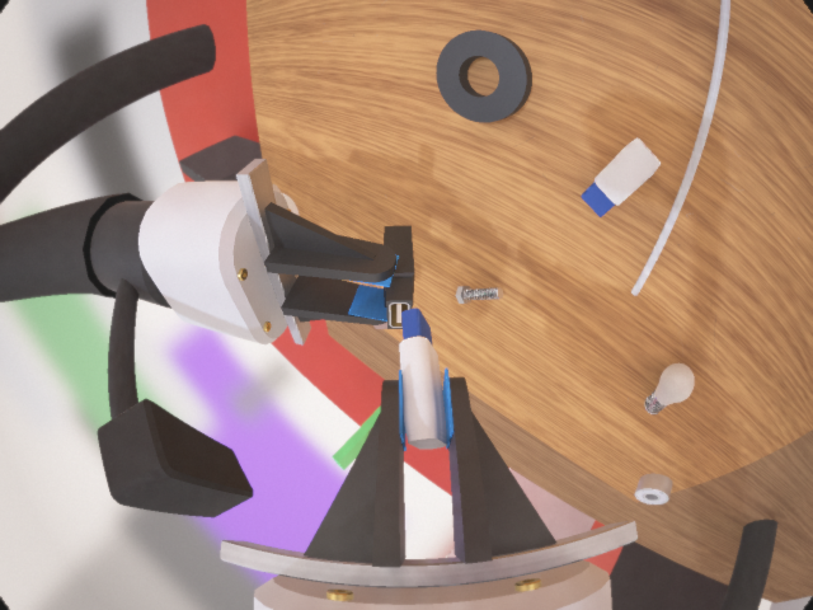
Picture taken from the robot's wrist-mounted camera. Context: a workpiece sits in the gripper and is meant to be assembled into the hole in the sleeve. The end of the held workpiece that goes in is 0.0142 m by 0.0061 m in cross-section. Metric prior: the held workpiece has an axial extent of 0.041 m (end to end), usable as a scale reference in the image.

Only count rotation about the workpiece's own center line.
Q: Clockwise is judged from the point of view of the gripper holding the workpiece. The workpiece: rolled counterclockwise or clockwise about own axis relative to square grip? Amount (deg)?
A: counterclockwise, 18.1°

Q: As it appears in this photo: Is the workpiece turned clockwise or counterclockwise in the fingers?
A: counterclockwise
